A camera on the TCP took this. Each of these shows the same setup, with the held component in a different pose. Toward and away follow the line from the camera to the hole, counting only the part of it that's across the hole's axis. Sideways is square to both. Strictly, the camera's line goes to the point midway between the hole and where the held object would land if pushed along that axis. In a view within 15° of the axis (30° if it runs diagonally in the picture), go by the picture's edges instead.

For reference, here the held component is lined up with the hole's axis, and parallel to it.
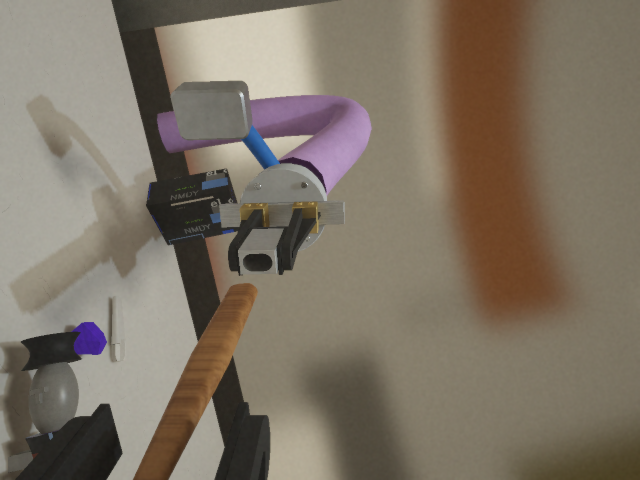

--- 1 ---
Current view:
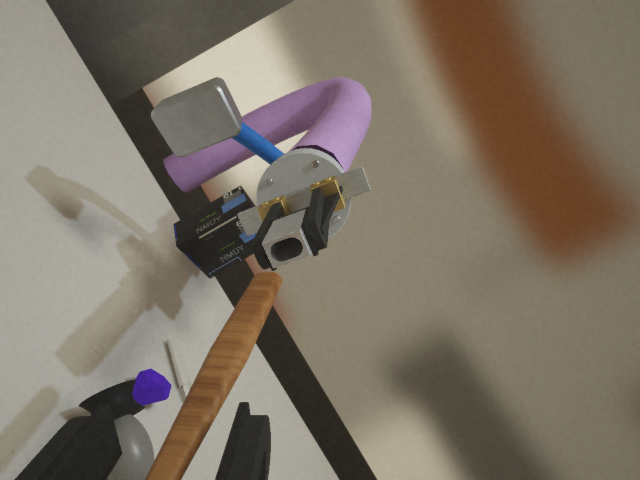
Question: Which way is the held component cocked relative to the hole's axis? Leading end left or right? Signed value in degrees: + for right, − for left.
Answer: 4

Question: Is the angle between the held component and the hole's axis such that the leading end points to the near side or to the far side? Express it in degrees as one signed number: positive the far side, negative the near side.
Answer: -6

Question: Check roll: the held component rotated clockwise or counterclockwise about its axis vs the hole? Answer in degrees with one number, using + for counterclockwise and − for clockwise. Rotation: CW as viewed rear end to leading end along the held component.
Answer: -19

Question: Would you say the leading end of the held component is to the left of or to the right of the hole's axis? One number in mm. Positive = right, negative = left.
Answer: -3

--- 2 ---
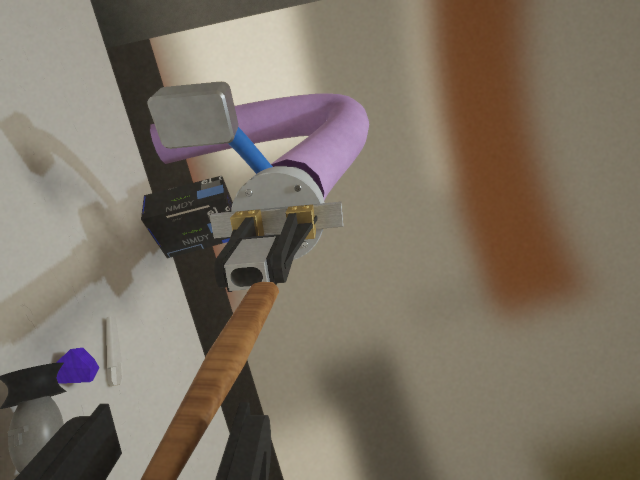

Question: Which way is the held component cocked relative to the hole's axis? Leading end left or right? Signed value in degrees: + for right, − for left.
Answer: 4

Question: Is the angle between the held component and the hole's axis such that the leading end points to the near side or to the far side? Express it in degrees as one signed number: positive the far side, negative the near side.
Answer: -3

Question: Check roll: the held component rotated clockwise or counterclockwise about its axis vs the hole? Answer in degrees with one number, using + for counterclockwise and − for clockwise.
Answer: -4

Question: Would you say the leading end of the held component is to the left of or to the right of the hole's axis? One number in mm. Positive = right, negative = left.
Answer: 10
